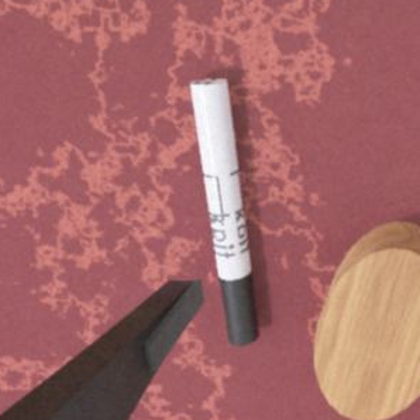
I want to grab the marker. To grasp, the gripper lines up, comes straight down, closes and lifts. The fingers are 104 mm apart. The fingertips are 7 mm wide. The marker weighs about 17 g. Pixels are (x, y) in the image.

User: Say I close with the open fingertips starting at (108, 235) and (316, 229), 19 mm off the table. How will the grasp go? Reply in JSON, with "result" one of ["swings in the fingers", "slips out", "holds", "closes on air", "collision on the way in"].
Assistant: {"result": "closes on air"}
